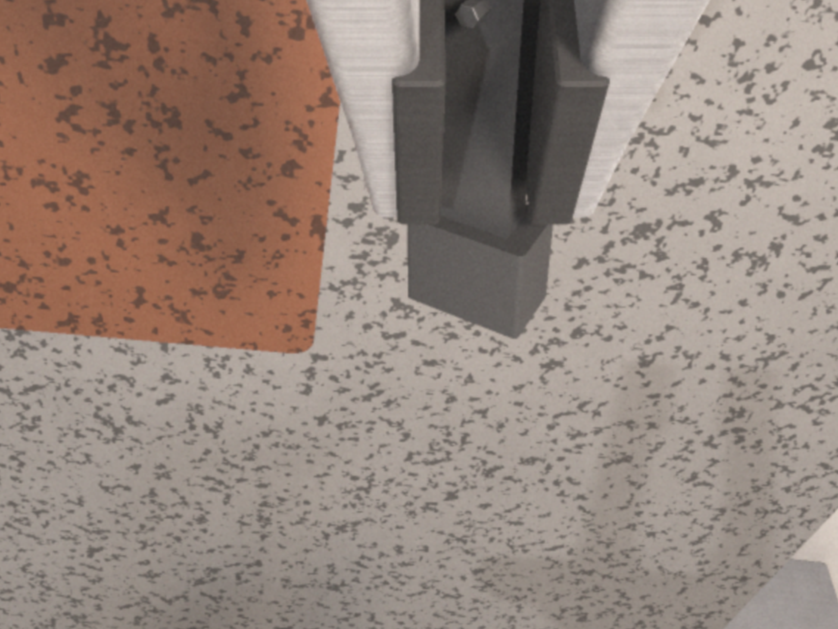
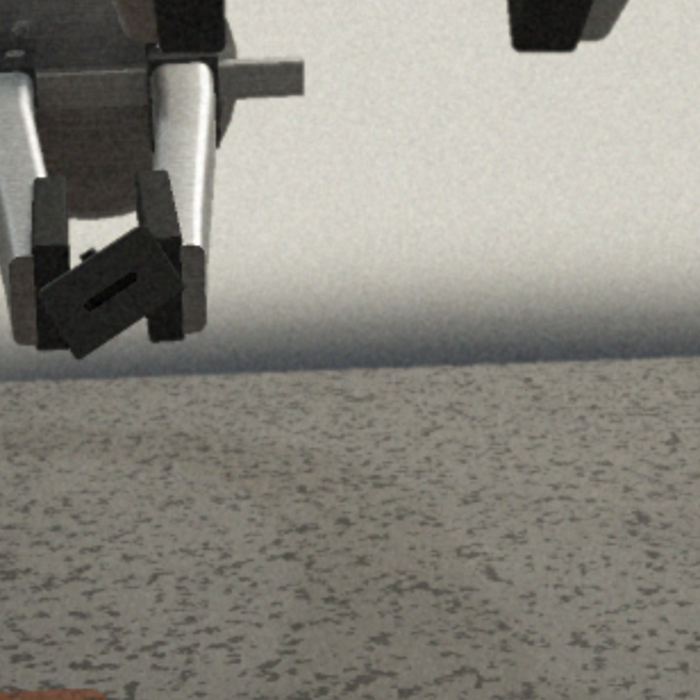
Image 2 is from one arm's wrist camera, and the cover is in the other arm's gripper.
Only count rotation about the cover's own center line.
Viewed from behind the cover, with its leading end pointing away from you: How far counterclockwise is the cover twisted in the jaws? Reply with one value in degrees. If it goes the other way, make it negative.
-30
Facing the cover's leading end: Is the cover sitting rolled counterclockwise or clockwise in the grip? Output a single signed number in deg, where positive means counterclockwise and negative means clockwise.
+30
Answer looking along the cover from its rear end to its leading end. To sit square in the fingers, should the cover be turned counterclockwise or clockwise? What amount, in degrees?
counterclockwise, 30 deg
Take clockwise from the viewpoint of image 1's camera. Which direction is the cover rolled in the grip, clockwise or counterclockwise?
clockwise
